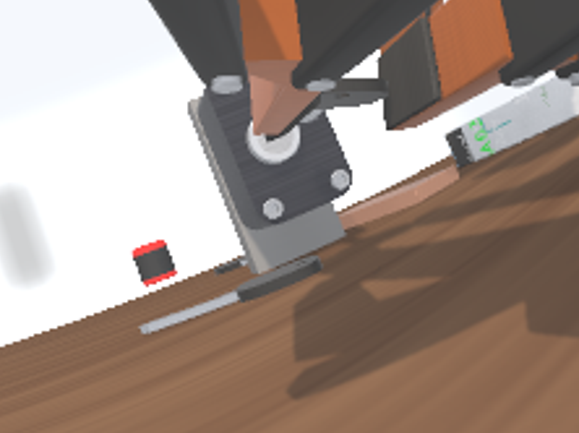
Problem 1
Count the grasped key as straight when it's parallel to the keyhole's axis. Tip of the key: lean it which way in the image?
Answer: Left

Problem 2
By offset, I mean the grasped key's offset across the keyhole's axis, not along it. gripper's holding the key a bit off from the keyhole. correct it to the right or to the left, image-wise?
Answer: to the left

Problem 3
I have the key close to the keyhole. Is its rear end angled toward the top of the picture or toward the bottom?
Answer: Bottom

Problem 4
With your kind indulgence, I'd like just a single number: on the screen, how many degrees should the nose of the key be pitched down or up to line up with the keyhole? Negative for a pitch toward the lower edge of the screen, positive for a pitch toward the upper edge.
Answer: -6°

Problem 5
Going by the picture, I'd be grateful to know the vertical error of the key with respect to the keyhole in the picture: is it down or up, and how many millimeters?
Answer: Up, 3.0 mm

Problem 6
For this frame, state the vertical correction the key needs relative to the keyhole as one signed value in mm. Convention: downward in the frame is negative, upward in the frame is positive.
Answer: -3.0 mm
